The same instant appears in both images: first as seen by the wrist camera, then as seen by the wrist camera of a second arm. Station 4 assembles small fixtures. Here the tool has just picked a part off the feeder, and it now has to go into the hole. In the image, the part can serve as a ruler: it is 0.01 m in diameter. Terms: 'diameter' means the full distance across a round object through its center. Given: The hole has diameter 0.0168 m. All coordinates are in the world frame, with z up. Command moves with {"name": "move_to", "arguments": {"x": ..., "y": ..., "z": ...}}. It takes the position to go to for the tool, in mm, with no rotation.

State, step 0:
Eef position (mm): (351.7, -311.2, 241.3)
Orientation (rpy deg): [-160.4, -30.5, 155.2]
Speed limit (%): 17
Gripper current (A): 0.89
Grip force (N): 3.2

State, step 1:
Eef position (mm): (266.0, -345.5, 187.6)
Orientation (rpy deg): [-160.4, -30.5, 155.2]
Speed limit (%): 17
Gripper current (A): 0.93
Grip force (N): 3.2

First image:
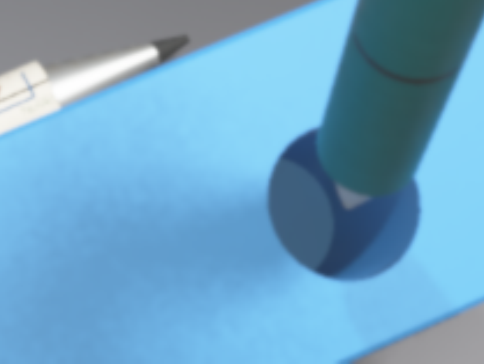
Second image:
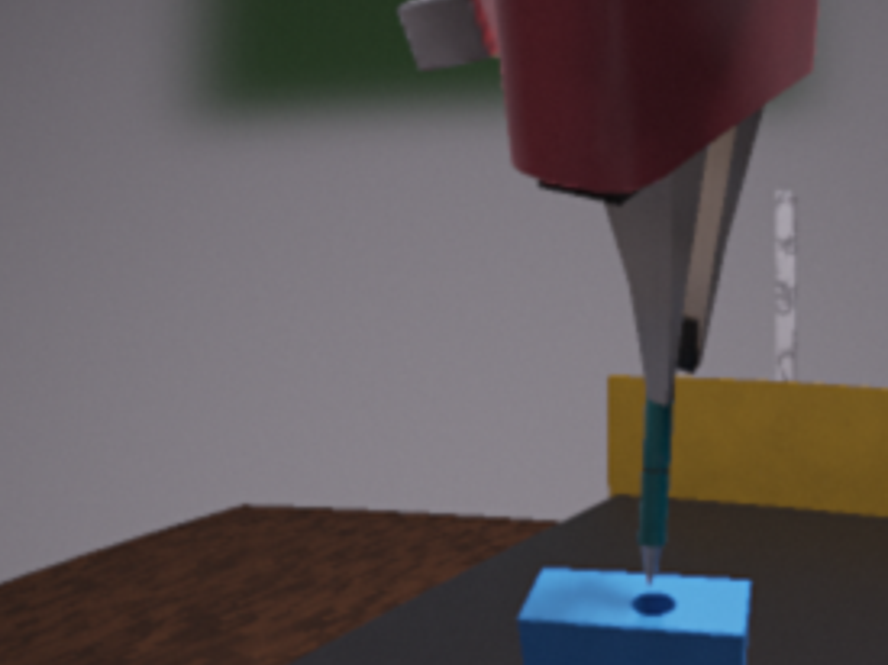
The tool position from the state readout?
(266.0, -345.5, 187.6)
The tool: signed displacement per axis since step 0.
(-85.7, -34.3, -53.7)
